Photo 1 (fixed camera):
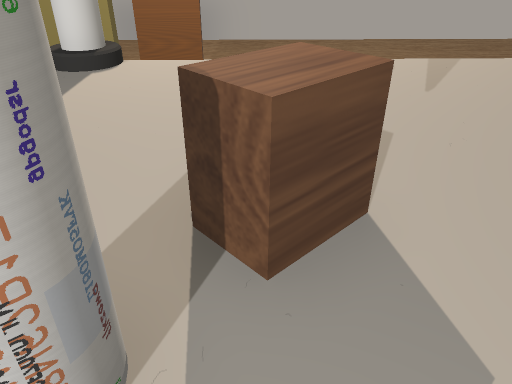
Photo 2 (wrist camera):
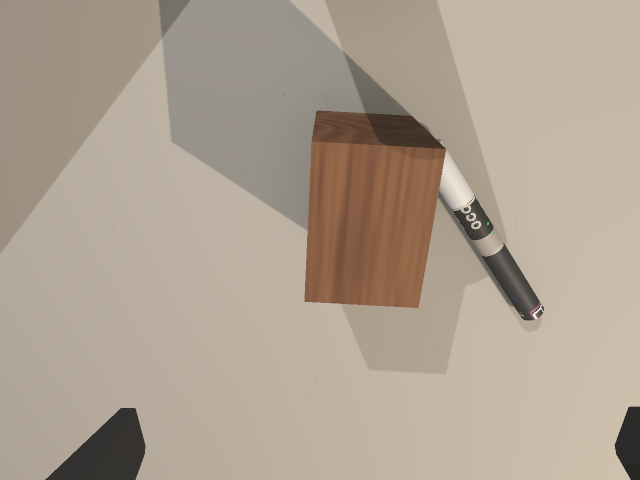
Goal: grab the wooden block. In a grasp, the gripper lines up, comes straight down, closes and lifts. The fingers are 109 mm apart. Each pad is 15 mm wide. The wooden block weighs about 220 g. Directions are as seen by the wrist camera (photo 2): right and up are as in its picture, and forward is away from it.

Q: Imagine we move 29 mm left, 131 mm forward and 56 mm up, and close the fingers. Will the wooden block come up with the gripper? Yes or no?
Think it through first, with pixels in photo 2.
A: Open fingertips: [186, 215] and [393, 212]
Their height above the table: 49 mm
Way in: a finger hits the wooden block at [404, 227].
Answer: No

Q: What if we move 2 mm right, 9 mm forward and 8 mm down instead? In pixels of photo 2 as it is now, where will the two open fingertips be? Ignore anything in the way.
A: [164, 442] and [604, 442]

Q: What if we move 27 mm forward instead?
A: [177, 388] and [557, 386]
